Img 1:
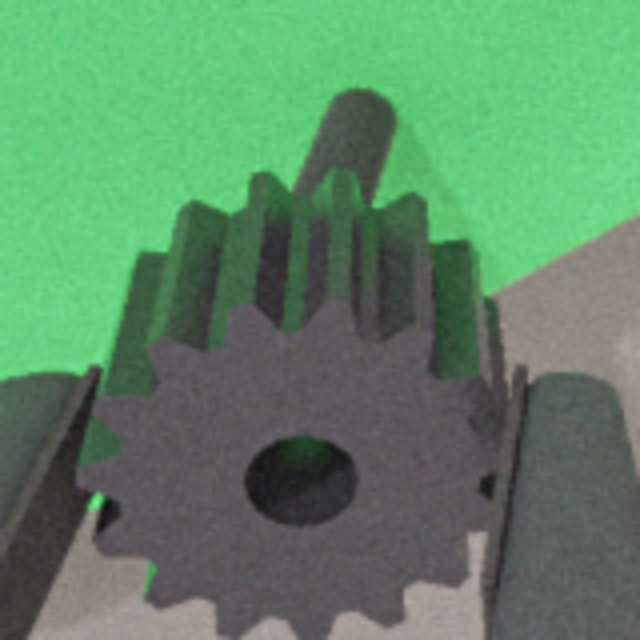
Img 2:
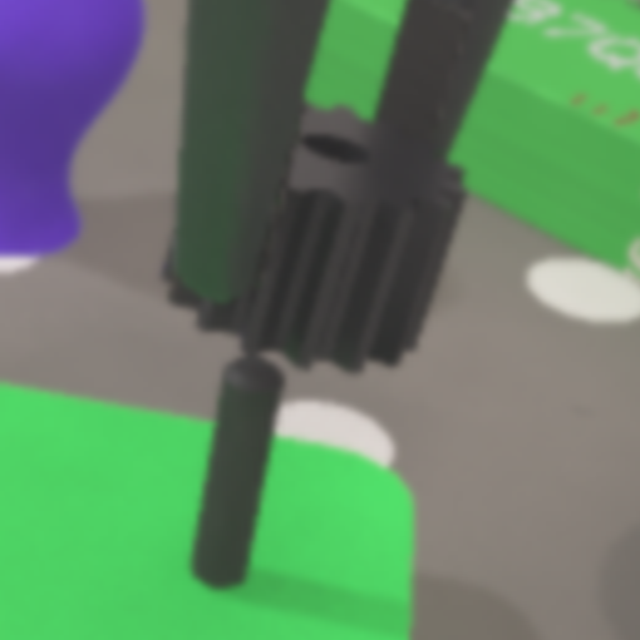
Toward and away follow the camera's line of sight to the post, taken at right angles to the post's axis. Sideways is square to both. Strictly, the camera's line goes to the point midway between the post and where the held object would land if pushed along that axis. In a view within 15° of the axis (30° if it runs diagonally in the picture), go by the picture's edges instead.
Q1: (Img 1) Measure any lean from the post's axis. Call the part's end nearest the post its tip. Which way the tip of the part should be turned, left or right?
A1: It should be turned to the right.
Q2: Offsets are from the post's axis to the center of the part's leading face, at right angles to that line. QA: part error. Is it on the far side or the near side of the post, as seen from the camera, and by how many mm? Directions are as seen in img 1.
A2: Far side, 1 mm
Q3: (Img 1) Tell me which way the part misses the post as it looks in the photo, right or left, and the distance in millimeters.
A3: Right, 2 millimeters
